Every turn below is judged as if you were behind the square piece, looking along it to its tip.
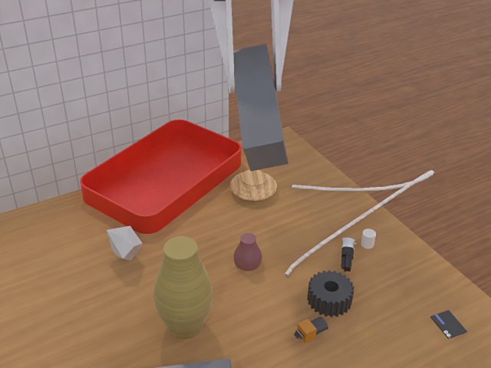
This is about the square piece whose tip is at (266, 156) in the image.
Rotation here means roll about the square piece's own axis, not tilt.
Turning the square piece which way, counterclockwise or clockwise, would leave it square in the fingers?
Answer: Counterclockwise

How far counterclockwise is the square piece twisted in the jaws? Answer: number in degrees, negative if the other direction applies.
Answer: -14.2
